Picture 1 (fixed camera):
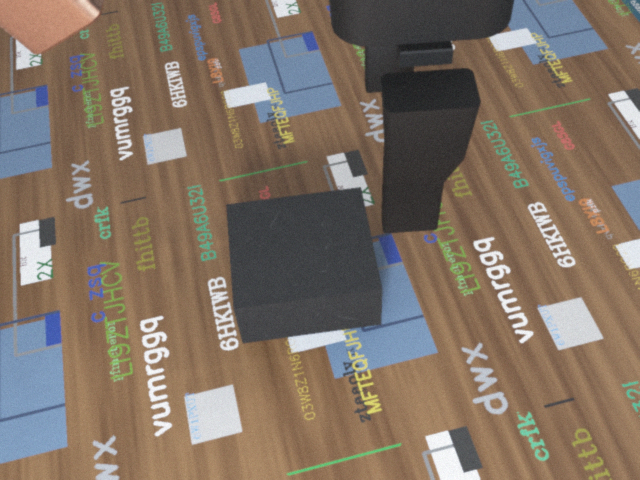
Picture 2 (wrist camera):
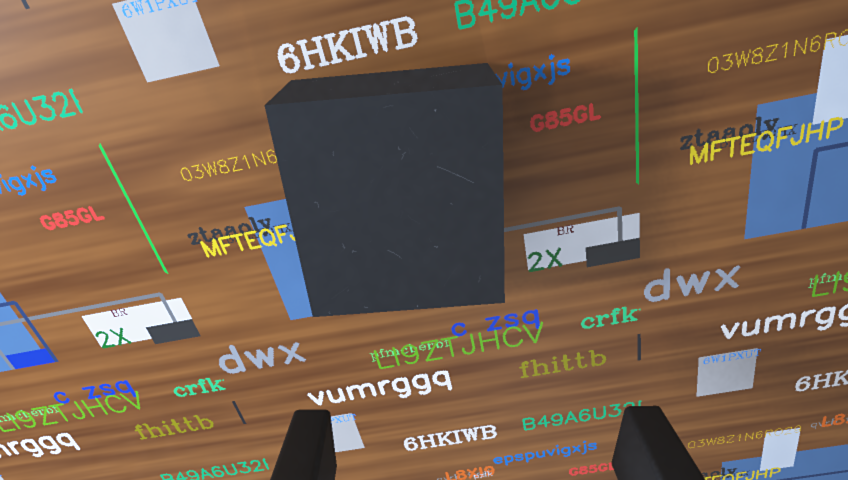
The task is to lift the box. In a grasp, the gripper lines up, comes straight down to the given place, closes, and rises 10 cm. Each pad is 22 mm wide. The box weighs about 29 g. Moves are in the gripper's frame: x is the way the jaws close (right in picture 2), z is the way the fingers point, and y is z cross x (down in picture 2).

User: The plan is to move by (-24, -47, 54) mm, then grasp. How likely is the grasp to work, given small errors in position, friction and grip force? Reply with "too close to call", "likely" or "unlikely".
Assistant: likely

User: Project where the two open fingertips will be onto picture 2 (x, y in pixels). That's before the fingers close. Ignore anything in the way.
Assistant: (266, 187) and (505, 185)

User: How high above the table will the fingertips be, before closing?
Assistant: 14 mm

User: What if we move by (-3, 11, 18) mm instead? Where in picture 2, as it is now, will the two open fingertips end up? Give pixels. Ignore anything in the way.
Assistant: (336, 416) and (580, 413)

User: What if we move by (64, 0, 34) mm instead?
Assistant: (554, 349) and (784, 346)
